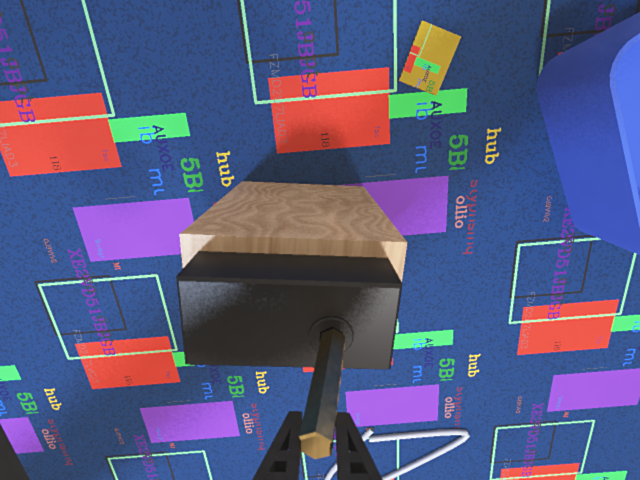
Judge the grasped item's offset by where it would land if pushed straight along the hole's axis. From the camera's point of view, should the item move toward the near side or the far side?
Toward the far side.
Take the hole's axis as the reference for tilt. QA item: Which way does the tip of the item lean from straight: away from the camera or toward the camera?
The tip leans 2° toward the camera.
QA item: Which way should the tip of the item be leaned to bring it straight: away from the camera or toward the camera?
The tip should be leaned 2° away from the camera.
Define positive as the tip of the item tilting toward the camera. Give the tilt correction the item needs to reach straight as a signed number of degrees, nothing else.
-2
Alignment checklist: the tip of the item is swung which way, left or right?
right
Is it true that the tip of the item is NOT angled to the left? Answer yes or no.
yes
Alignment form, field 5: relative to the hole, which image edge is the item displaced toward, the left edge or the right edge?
Right edge
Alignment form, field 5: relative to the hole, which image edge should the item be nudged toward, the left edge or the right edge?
Left edge
